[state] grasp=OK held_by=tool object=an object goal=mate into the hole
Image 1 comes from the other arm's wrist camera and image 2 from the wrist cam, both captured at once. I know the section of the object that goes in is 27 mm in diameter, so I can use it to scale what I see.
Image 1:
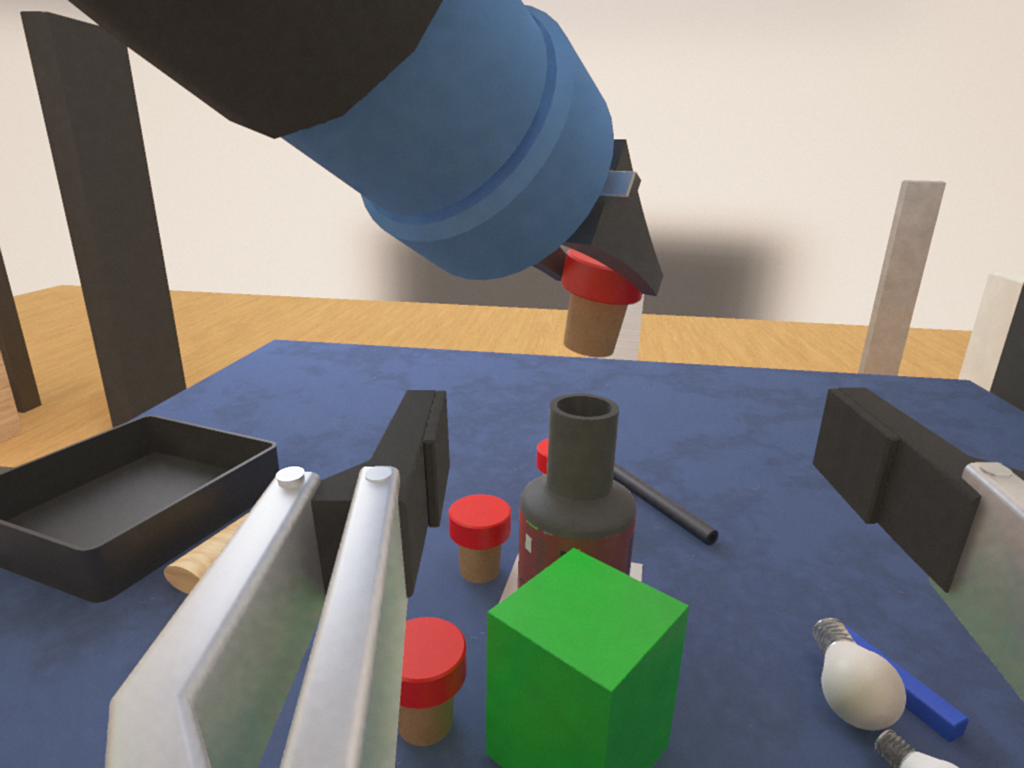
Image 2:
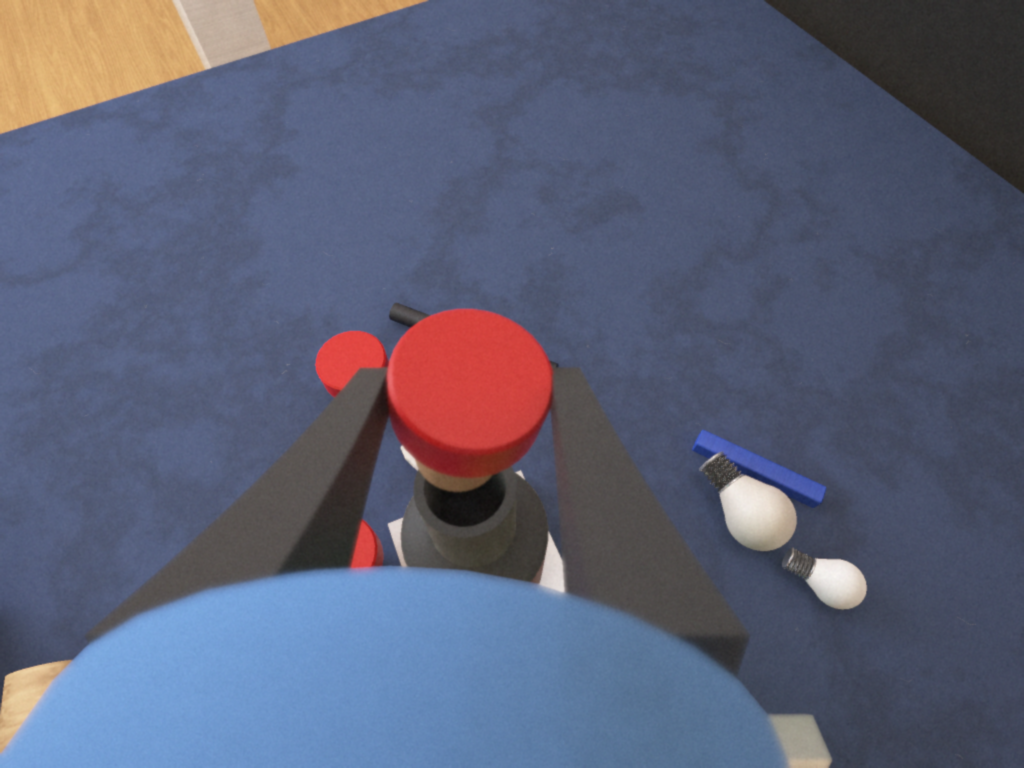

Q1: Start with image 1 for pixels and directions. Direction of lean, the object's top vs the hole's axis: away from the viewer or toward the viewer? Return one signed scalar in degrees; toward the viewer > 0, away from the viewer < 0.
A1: 4.7
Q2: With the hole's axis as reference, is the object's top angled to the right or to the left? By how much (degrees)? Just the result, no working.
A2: right, 8.3°
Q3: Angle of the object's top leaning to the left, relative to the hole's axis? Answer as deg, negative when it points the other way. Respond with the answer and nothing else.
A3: -8.3
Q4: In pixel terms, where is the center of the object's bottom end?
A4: [588, 346]
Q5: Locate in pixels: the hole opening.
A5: [584, 405]
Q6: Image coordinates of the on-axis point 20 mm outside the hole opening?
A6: [587, 368]
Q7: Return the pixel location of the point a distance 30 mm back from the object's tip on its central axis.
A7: [601, 287]
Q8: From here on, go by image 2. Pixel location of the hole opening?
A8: [465, 486]
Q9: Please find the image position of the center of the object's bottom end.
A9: [457, 450]
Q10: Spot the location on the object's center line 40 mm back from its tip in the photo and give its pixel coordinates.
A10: [471, 383]
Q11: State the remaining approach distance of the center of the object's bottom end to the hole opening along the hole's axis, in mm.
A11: 31 mm
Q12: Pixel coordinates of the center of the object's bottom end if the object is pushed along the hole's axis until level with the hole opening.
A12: [465, 486]
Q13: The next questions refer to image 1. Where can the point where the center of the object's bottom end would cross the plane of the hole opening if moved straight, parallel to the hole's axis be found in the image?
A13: [584, 406]
